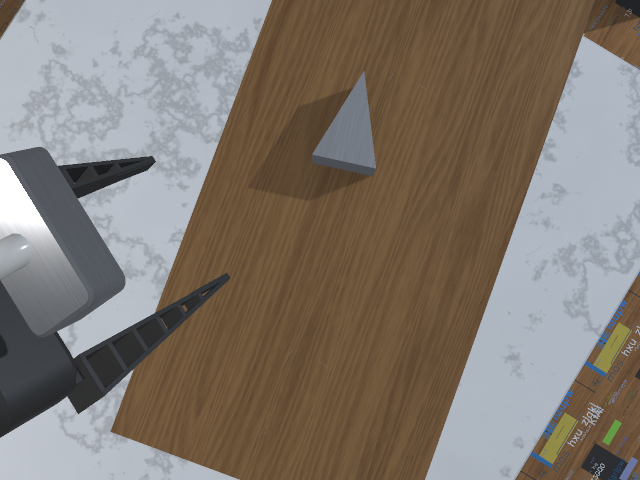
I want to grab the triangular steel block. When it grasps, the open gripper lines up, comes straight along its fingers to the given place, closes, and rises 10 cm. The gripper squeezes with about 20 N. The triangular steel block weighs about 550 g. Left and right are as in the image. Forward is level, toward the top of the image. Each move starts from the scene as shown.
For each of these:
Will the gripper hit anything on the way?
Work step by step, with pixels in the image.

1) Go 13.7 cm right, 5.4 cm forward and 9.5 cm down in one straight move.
Path of the gripper's tip: (186, 220) to (392, 157)
Height above the table: 12.4 cm to 2.9 cm
After 14.8 cm, a finger hits the triangular steel block at (334, 118).
Answer: Yes

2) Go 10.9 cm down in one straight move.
Path of the gripper's tip: (186, 220) to (209, 231)
Height above the table: 12.4 cm to 1.4 cm
Nothing is in the way.
Answer: No
